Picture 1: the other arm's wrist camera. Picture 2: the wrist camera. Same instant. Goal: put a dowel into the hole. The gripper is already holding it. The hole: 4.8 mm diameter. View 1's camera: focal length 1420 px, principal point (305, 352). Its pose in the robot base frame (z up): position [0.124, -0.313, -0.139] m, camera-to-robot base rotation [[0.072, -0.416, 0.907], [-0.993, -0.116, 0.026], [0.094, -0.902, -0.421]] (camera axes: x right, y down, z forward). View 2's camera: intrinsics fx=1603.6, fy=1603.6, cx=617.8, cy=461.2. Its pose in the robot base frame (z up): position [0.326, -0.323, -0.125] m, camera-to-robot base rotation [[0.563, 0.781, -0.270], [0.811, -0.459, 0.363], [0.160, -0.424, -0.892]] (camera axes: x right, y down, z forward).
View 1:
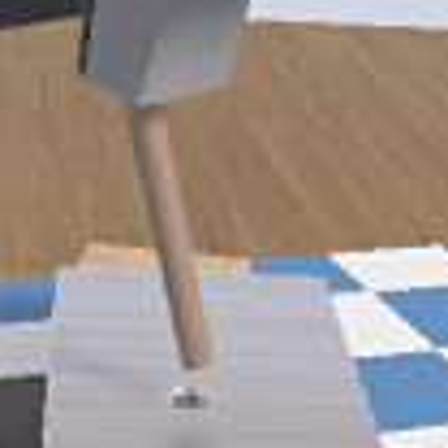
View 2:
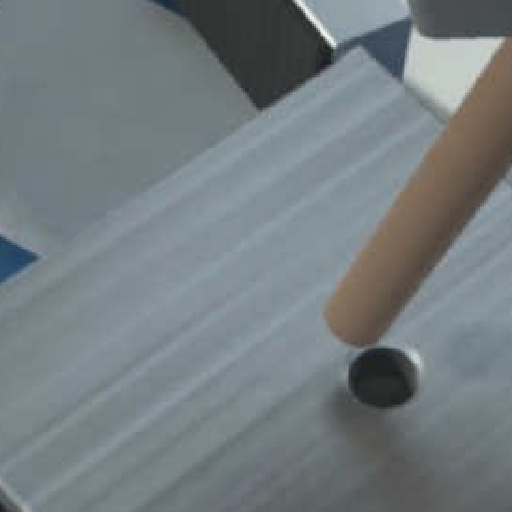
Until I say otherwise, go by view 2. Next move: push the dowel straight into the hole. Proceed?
Not yet. Swing the dowel's top 19 degrees to the left, pivoting on its lower end. Move the dowel 2.0 mm to the right and 0.9 mm nearer to the camera. Then slide it straight in.
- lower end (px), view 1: (198, 365)
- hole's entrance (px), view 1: (189, 398)
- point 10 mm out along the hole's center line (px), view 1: (193, 325)
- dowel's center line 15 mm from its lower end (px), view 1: (172, 246)
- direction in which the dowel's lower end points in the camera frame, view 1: [0.19, 0.95, 0.25]
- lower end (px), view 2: (355, 318)
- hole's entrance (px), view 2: (383, 374)
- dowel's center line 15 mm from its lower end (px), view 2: (446, 191)
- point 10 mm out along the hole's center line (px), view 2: (388, 297)
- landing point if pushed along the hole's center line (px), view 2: (354, 360)
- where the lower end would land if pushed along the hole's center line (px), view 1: (196, 406)
